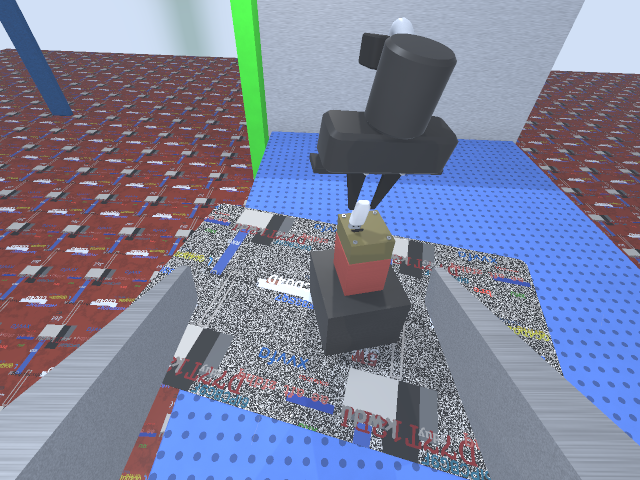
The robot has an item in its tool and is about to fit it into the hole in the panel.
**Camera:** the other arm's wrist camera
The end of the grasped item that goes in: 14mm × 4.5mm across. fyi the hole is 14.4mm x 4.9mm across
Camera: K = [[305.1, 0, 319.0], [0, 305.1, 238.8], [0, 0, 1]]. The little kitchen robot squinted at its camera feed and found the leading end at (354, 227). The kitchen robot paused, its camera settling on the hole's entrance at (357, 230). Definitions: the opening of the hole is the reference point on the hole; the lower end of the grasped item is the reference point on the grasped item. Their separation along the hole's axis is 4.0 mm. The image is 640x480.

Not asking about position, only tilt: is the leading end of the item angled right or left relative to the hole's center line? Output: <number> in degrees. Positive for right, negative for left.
-9.0
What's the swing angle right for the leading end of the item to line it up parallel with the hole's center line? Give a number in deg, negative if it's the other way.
9.0
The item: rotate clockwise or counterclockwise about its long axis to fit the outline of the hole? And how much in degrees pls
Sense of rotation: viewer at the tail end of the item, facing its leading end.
Hard to tell from this view: somewhere between 16.0° clockwise and 14.0° counterclockwise. A closer look or another angle would help.
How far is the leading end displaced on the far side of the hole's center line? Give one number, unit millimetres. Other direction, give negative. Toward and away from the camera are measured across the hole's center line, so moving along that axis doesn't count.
-0.7
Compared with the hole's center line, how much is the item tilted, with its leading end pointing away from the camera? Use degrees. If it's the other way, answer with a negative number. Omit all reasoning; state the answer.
5.6
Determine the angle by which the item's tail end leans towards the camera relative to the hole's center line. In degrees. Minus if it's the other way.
5.6
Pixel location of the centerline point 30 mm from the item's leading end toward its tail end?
(361, 208)
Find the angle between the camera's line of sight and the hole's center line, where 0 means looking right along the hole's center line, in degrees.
49.8°
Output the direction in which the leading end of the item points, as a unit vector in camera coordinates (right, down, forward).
[-0.16, 0.64, 0.75]
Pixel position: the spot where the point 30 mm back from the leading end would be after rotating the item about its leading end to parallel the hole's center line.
(357, 205)
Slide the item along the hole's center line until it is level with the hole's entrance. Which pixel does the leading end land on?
(354, 230)
